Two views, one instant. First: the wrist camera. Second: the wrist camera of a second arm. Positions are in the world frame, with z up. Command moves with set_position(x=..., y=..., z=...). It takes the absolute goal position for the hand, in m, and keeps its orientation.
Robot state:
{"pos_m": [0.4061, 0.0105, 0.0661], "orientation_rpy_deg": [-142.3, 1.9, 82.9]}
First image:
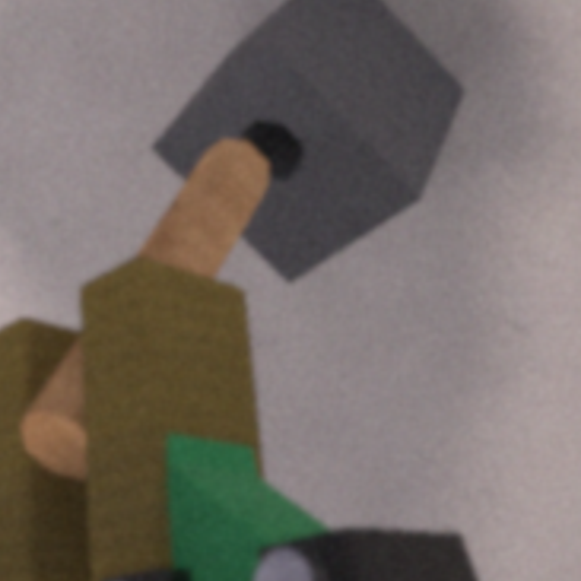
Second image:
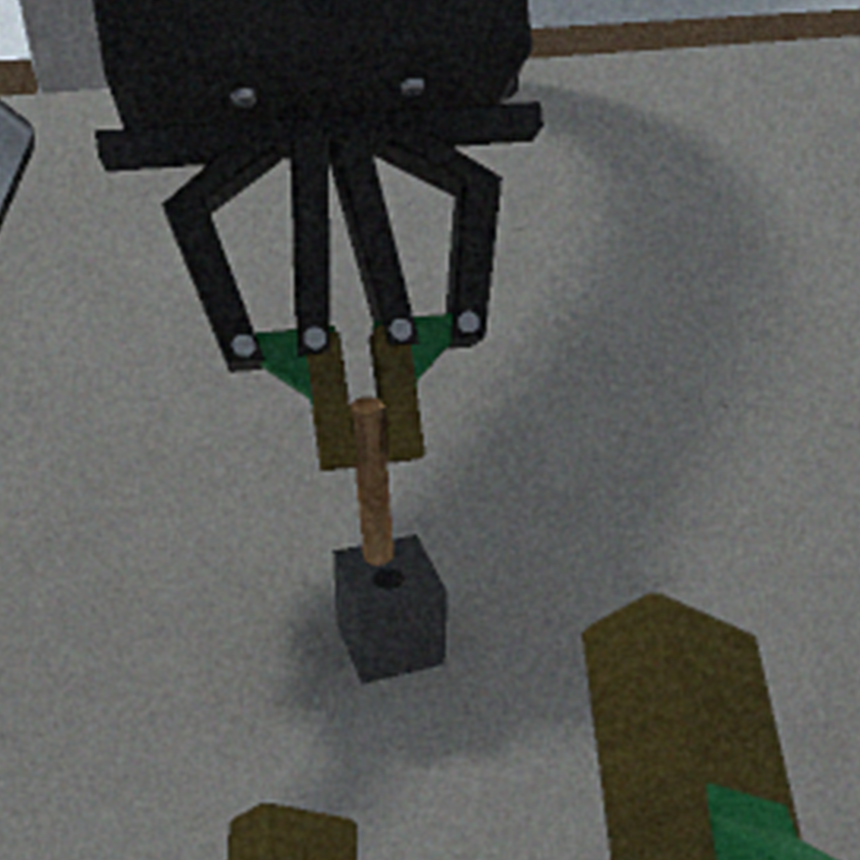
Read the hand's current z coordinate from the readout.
0.0661 m
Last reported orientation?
[-142.3, 1.9, 82.9]
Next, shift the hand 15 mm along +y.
set_position(x=0.4061, y=0.0255, z=0.0661)
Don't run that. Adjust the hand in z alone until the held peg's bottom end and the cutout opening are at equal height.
set_position(x=0.4061, y=0.0105, z=0.0555)
